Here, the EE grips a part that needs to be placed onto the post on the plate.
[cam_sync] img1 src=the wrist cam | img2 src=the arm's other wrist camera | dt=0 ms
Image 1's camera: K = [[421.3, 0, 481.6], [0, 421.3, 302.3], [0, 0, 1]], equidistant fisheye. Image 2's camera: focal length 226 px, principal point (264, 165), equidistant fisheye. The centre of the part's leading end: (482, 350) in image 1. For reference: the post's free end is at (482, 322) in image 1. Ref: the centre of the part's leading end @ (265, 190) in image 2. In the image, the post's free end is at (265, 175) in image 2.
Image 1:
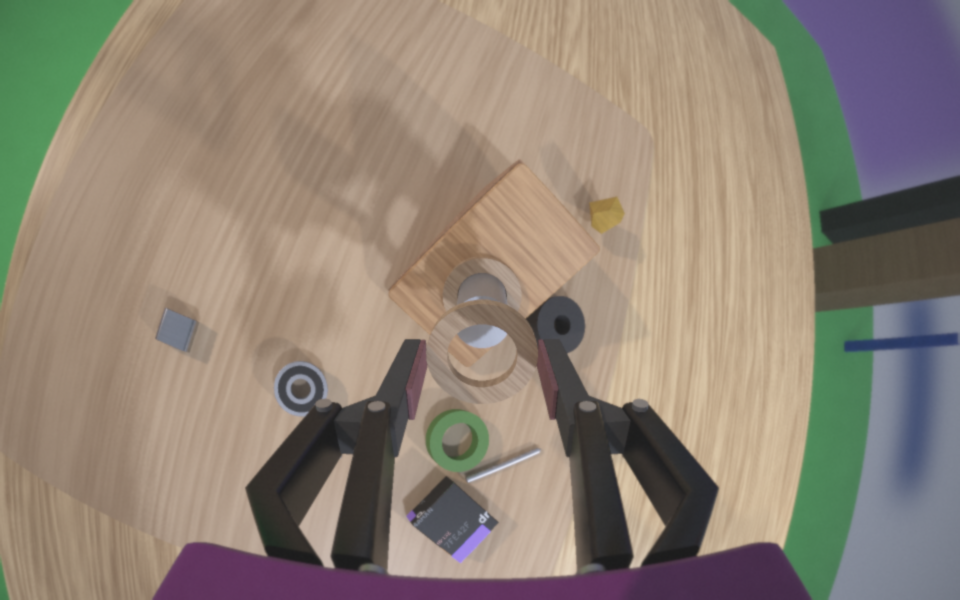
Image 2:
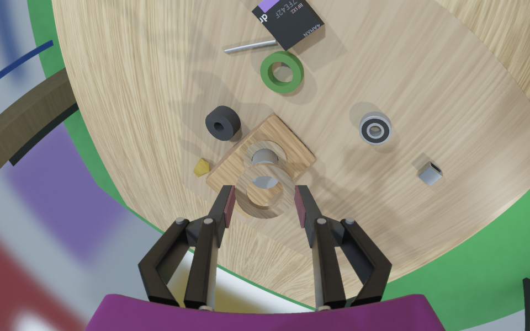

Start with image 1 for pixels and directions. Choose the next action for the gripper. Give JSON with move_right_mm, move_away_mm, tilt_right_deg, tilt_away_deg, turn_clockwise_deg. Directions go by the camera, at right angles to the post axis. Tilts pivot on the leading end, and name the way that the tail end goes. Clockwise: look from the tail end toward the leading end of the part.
{"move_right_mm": 0.0, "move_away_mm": 0.0, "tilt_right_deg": 0, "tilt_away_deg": 0, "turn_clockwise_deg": 0}
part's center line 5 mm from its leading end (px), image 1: (482, 356)
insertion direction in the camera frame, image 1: [0.00, -0.33, 0.94]
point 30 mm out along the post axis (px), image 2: (265, 191)
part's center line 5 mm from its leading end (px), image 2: (265, 193)
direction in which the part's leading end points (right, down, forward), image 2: [0.00, -0.33, 0.94]
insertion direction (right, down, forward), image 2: [0.00, -0.33, 0.94]
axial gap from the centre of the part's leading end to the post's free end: 29 mm
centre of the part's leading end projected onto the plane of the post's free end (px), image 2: (265, 175)
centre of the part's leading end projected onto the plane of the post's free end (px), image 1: (482, 322)
